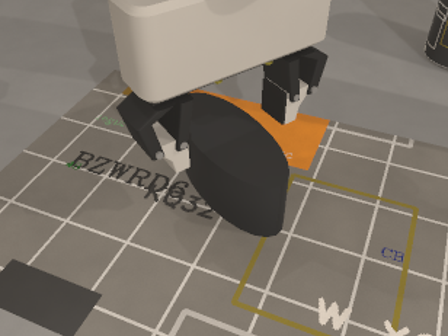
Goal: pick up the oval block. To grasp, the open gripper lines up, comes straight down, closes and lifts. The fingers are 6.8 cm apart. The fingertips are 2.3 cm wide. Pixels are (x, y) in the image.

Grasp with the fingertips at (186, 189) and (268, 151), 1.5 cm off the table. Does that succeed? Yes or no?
Yes
